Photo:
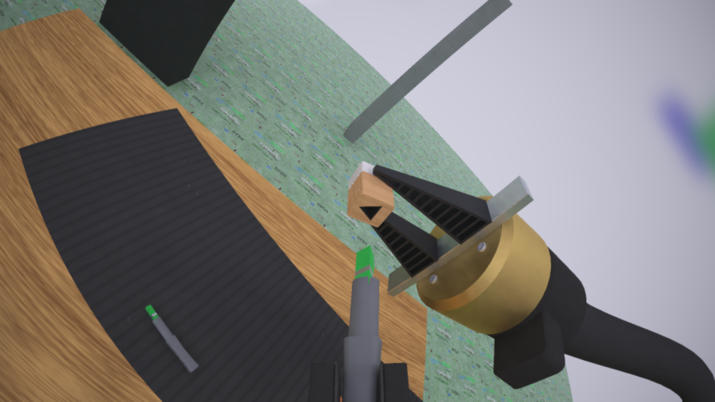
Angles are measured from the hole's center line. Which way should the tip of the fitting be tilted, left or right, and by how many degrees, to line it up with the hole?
Left, 2 degrees
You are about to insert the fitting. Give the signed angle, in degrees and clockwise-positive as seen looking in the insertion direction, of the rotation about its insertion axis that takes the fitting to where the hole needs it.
+42°
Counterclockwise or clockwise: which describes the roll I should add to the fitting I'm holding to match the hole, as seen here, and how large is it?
Clockwise, 42°.
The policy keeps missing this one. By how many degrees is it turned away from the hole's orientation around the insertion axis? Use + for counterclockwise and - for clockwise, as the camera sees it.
42°
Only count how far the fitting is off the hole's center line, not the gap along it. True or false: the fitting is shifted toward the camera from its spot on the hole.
False
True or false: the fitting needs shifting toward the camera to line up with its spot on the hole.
True
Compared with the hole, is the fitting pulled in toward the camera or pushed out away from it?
Pushed out
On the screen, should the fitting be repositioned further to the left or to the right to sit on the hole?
It should be repositioned further to the right.
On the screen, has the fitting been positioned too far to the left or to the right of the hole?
It has been positioned too far to the left.
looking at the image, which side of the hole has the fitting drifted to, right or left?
left
